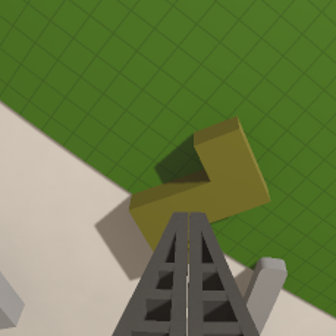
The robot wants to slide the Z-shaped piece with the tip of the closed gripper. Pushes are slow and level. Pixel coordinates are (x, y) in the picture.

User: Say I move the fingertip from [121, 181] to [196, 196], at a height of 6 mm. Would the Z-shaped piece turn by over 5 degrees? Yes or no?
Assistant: Yes
